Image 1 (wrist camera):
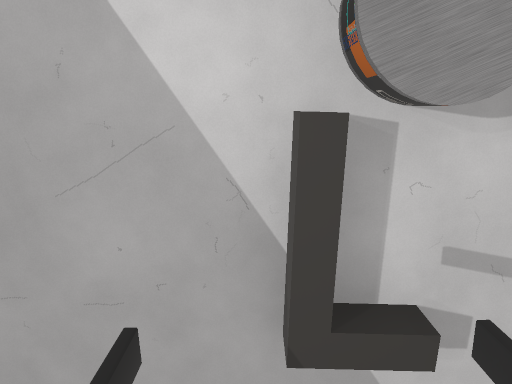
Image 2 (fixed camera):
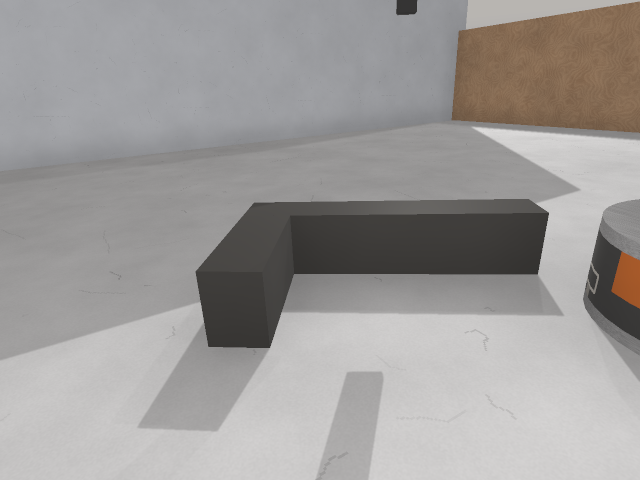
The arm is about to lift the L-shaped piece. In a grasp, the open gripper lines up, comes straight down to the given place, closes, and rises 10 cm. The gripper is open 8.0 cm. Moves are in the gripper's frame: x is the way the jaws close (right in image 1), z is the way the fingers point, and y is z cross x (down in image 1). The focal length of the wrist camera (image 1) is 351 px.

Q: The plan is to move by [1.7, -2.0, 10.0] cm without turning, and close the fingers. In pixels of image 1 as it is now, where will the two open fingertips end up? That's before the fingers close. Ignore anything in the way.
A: [234, 180] and [392, 176]

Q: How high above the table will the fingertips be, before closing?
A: 1.7 cm

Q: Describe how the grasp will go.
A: It's held firmly, and lifts cleanly.

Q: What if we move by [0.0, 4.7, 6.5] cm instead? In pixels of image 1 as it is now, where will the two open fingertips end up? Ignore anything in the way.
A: [198, 339] and [374, 336]

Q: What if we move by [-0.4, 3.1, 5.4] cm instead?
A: [180, 324] and [374, 320]

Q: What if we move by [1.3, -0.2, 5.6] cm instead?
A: [218, 246] and [420, 241]

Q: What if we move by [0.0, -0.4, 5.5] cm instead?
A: [185, 243] and [389, 238]

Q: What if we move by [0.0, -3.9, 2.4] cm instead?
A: [154, 169] and [436, 162]

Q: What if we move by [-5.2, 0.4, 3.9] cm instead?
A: [32, 285] and [257, 280]

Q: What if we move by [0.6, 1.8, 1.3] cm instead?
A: [181, 368] and [458, 363]

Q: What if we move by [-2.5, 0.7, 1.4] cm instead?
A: [73, 336] and [351, 330]
